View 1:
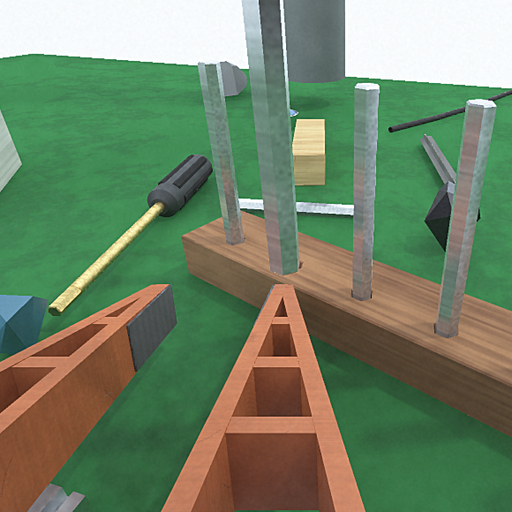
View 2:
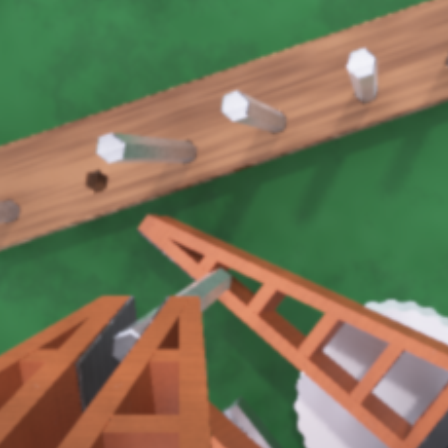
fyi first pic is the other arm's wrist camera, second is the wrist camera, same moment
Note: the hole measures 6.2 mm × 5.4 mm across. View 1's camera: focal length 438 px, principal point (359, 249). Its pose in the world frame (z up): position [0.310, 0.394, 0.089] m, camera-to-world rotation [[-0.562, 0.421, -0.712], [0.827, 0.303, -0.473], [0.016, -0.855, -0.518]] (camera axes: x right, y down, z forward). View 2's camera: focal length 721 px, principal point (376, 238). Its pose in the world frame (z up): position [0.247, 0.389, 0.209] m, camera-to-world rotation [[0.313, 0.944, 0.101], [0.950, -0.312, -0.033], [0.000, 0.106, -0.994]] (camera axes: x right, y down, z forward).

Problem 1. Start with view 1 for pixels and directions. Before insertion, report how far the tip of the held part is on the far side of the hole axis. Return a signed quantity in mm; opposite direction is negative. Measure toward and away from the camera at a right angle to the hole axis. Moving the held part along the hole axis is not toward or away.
-44
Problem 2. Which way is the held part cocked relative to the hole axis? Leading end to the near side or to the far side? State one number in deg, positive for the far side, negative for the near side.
0
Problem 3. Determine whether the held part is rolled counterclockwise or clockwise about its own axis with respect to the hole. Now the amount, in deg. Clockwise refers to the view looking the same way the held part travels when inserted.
counterclockwise, 5 deg
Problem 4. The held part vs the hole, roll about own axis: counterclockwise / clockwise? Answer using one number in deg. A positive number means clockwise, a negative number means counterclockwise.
-5
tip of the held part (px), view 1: (285, 268)
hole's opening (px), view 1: (293, 264)
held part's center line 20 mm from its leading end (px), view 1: (276, 165)
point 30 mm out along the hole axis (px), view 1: (286, 171)
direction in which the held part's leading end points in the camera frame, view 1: [-0.02, 0.85, 0.52]
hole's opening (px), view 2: (96, 181)
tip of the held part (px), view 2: (219, 280)
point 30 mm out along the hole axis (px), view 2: (45, 185)
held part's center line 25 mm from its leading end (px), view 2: (192, 300)
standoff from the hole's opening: 28 mm
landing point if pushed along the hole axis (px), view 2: (242, 263)
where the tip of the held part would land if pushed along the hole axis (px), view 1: (294, 374)
